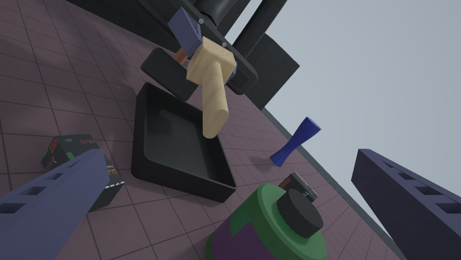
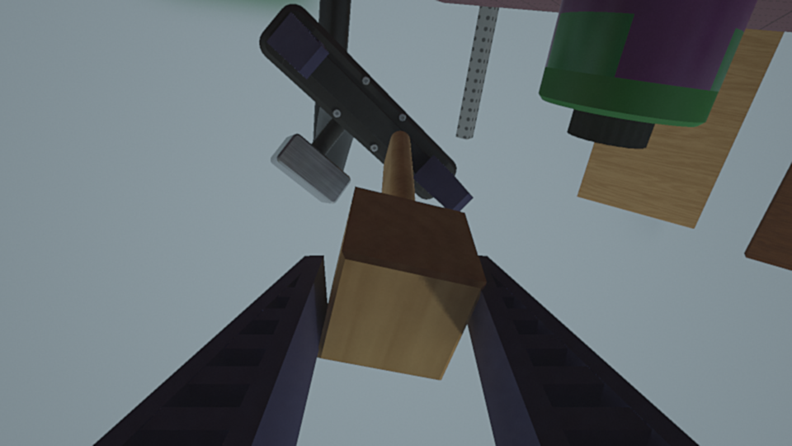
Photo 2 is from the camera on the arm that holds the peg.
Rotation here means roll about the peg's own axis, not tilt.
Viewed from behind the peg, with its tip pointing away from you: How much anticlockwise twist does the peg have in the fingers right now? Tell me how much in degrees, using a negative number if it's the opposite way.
-15

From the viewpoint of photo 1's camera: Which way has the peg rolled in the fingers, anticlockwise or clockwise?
Anticlockwise

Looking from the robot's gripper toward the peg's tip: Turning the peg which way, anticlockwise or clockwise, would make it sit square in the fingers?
Anticlockwise

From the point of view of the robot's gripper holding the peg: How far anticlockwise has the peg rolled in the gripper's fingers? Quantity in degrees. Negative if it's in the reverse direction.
-15
